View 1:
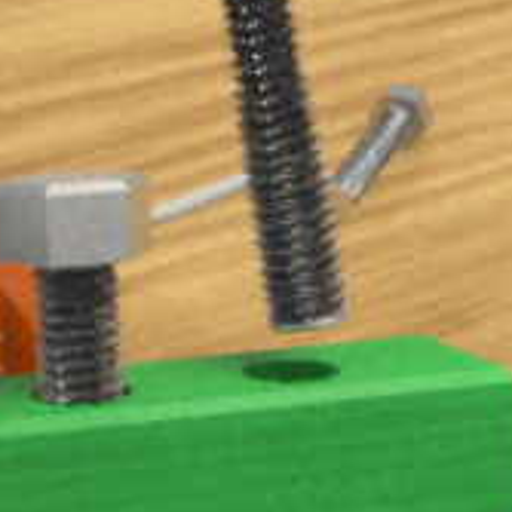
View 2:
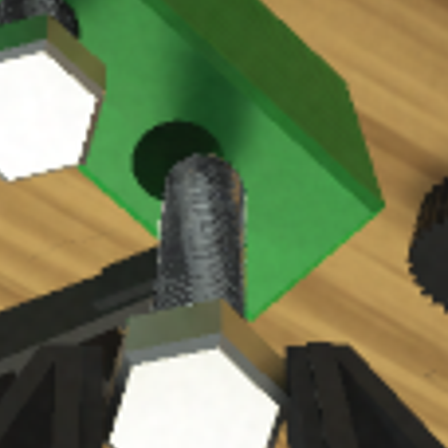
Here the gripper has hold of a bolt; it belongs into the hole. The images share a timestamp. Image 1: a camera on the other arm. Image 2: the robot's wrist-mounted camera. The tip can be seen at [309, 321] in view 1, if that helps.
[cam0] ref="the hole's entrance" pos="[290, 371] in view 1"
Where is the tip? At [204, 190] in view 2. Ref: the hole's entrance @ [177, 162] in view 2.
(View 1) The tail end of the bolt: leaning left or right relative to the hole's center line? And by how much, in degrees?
8° left

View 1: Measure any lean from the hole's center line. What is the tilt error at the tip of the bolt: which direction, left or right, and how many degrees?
Right, 8°

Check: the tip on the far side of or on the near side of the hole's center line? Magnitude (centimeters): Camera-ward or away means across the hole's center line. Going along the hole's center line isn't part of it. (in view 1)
0.2 cm to the far side

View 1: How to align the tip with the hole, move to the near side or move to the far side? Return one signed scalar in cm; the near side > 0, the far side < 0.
0.2

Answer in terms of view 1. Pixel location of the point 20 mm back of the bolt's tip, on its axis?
[281, 153]

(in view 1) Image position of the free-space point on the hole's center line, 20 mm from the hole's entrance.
[285, 199]

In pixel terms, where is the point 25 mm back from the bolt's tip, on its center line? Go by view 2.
[200, 270]

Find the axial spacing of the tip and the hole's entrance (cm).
0.5

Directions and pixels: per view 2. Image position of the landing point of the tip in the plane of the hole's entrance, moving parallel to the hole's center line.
[201, 170]

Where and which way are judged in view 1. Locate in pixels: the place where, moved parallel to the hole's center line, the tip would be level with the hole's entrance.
[310, 366]

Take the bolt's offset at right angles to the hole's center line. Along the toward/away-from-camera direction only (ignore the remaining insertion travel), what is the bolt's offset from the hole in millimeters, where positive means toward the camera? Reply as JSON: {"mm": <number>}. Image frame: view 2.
{"mm": -1}

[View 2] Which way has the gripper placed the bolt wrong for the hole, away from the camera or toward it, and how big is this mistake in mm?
Away from the camera, 1 mm.
